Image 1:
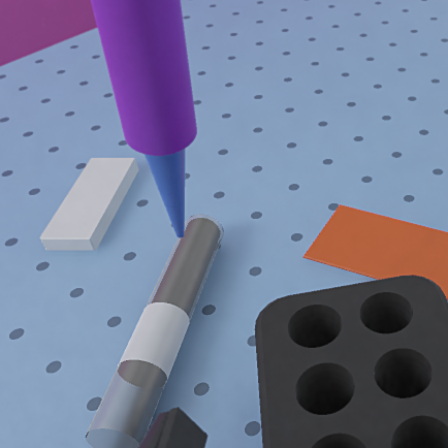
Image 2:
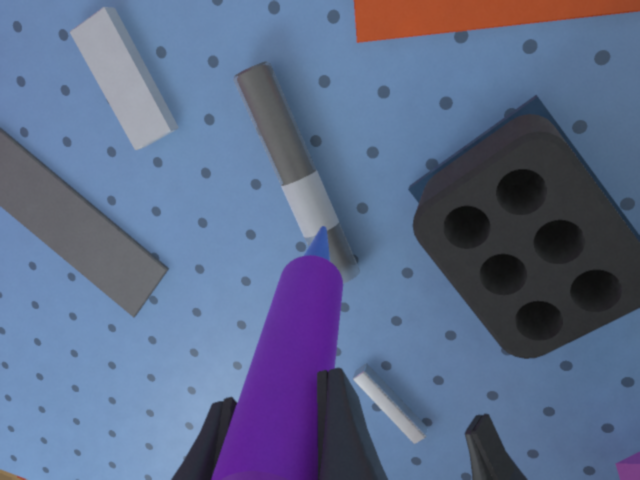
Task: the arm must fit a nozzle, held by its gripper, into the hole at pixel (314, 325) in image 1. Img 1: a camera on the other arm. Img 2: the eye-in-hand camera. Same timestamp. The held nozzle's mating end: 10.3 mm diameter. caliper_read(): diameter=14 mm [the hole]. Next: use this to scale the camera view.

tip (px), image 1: (180, 235)
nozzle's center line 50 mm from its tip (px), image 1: (152, 83)
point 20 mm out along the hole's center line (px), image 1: (307, 272)
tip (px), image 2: (323, 229)
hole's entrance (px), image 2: (466, 227)
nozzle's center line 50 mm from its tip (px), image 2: (305, 312)
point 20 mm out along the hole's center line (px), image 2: (464, 250)
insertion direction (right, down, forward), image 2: [0.28, -0.34, 0.90]
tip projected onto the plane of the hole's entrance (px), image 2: (334, 215)
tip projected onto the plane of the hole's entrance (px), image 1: (191, 270)
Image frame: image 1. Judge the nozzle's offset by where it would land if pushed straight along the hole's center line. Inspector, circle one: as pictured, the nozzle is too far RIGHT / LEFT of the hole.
Left
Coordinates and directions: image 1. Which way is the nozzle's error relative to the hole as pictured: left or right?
Left
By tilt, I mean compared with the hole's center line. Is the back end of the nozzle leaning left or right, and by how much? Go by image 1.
Right, 5°
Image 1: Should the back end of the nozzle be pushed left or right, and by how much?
Left, 5°
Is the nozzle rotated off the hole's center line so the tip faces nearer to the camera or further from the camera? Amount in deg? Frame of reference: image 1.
further, 9°
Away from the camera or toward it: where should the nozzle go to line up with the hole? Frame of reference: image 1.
Toward it
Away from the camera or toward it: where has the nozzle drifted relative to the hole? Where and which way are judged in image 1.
Away from it
